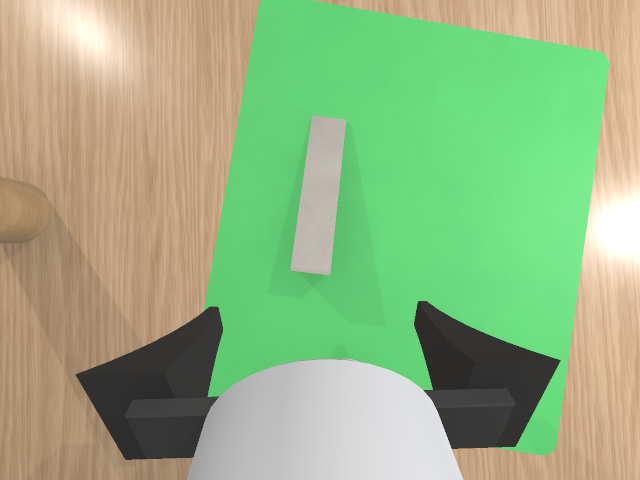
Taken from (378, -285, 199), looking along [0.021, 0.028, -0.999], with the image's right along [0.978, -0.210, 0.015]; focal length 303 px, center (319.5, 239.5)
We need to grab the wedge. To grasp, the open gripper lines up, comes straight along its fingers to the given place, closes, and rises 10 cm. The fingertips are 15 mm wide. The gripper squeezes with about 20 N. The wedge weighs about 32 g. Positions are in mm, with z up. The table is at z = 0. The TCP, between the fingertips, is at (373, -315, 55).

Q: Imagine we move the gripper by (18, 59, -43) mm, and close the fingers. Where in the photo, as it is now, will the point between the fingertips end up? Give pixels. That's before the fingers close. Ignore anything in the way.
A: (325, 200)

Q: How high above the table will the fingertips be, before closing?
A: 11 mm

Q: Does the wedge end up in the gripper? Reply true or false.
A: true
